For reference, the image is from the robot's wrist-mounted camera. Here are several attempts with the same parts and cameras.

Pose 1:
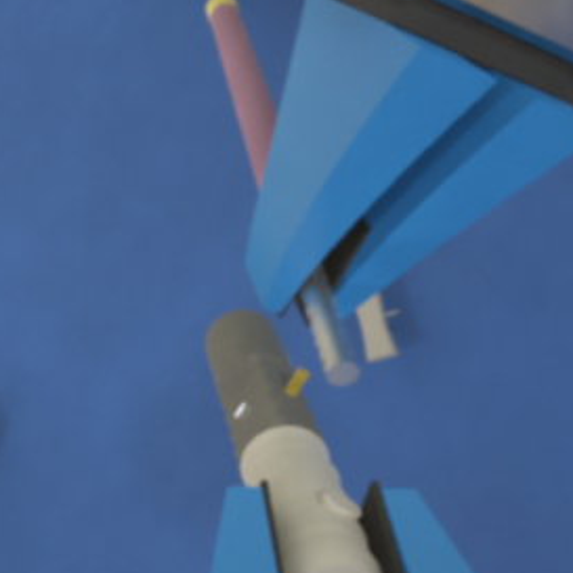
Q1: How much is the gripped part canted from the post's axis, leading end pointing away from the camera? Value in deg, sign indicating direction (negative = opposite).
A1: +13
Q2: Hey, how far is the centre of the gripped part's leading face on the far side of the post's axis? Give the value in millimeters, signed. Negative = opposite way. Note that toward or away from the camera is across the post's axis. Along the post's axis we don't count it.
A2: -13.0
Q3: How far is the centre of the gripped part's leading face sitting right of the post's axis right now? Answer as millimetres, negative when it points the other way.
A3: -13.4
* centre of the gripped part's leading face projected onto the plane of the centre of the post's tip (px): (239, 333)
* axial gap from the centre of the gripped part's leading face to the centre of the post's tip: 1.4 mm

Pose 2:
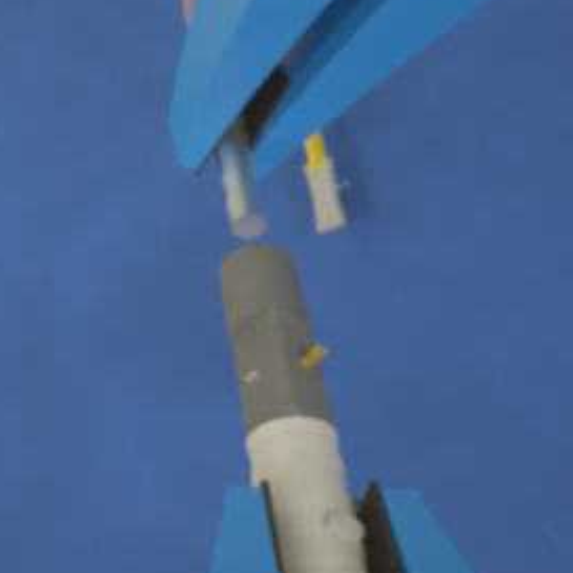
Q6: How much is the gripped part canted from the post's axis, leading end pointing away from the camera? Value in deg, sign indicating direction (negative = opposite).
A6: 0
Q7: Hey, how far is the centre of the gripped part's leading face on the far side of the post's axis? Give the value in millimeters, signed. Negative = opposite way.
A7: 0.0
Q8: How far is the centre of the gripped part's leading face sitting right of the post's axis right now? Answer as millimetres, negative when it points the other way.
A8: 0.0
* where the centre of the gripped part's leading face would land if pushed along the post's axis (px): (248, 226)
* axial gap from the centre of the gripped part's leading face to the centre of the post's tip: 8.1 mm

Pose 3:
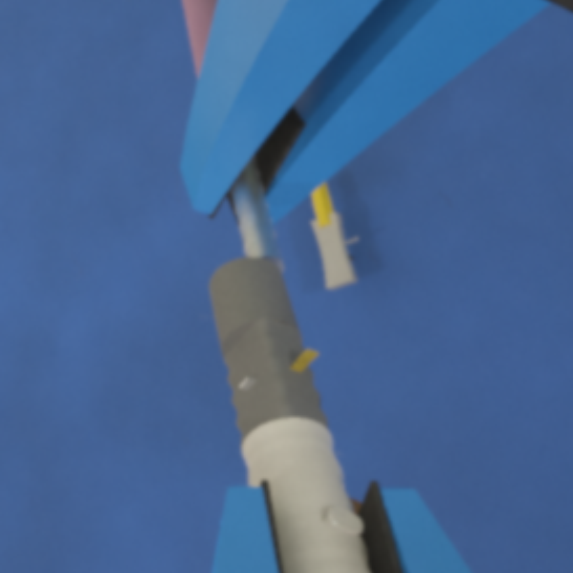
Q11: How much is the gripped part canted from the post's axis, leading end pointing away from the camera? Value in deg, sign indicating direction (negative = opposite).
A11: -1
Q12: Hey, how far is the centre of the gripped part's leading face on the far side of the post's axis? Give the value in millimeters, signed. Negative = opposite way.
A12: -1.0
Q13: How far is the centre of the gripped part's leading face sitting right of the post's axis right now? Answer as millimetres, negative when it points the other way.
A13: -3.3
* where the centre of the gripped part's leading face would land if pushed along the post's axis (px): (242, 268)
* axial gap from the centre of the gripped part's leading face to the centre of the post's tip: 2.9 mm

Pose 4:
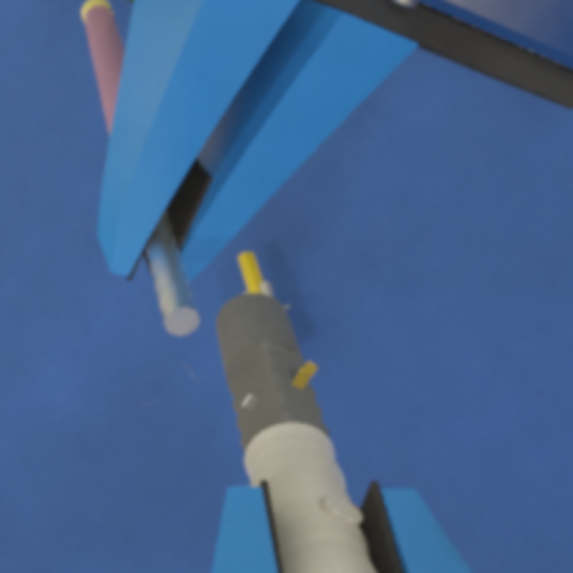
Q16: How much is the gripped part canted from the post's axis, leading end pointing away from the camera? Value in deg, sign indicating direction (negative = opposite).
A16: +6
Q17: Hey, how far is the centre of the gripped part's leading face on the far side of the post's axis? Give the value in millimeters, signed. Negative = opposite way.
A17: +3.3
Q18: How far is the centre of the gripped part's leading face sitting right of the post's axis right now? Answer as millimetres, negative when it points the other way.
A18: +9.6
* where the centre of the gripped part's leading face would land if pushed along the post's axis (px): (250, 318)
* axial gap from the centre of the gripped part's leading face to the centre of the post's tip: 0.8 mm

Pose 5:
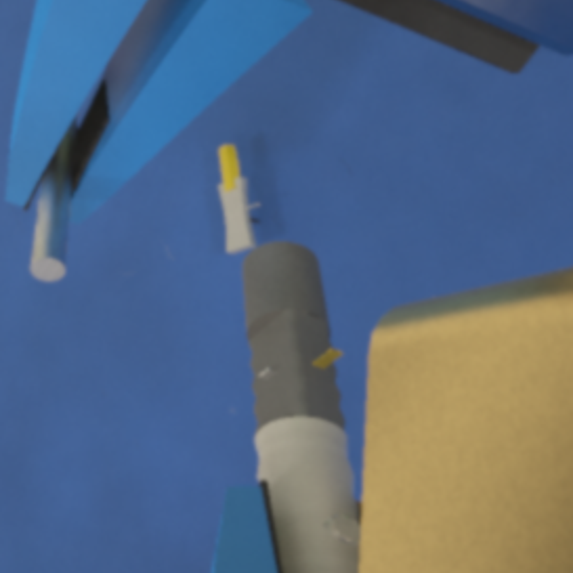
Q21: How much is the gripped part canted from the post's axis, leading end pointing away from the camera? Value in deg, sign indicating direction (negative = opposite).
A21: -1
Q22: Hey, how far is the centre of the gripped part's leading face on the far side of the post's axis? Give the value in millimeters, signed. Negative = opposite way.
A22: -2.1
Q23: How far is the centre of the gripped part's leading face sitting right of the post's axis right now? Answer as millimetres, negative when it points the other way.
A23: +33.2
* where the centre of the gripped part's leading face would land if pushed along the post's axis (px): (278, 254)
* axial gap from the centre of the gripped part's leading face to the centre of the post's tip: 2.1 mm
